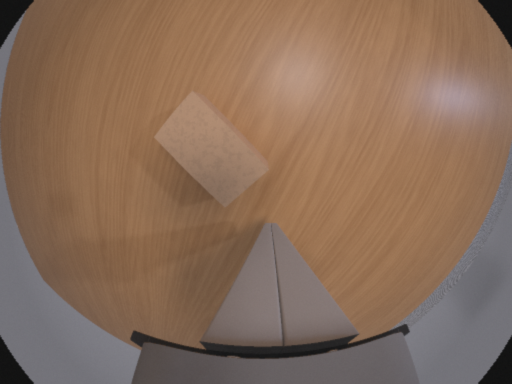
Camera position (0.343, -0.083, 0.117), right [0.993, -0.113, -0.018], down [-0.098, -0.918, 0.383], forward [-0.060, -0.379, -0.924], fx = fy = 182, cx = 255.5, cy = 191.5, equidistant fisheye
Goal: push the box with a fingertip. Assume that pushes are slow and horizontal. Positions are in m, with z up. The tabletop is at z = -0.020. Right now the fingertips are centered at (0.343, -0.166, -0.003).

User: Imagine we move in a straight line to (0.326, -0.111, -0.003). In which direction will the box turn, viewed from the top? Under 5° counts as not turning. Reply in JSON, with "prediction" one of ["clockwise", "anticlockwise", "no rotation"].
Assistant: {"prediction": "anticlockwise"}

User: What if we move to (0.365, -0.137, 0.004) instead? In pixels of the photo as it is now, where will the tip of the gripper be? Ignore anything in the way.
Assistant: (298, 196)

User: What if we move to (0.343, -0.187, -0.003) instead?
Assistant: (272, 250)

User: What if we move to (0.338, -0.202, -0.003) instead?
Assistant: (267, 263)

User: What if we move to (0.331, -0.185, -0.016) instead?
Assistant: (257, 240)

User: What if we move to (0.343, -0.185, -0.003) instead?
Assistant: (271, 248)

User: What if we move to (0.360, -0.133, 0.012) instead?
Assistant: (293, 198)
